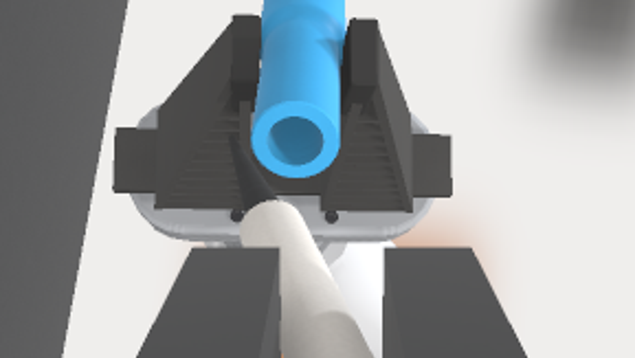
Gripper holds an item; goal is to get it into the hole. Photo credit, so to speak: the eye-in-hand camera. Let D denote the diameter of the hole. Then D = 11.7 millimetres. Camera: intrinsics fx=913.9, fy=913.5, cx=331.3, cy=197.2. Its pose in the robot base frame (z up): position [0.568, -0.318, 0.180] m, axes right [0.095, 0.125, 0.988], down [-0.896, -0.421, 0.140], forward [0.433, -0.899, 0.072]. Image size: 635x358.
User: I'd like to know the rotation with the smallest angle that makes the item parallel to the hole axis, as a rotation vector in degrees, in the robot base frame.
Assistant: [-7, -11, 11]
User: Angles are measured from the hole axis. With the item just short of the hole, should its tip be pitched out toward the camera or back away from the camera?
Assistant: Out toward the camera
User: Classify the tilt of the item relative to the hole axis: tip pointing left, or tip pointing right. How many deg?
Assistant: 13° left
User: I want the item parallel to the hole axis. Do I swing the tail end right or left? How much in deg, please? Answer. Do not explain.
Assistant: 13° left
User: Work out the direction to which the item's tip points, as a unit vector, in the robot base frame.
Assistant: [0.72, -0.65, -0.24]
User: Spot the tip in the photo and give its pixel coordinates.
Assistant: (232, 138)
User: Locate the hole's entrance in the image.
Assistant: (295, 141)
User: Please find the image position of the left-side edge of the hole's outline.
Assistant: (267, 137)
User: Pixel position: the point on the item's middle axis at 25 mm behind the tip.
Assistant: (253, 187)
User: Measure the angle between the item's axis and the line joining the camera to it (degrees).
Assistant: 22
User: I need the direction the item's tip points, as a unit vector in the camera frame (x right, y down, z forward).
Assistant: [-0.25, -0.41, 0.88]
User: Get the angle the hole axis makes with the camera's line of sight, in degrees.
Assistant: 30
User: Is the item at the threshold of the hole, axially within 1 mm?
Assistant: Yes
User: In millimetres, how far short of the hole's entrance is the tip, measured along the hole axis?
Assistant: 0.4 mm
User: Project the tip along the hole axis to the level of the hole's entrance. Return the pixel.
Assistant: (232, 137)
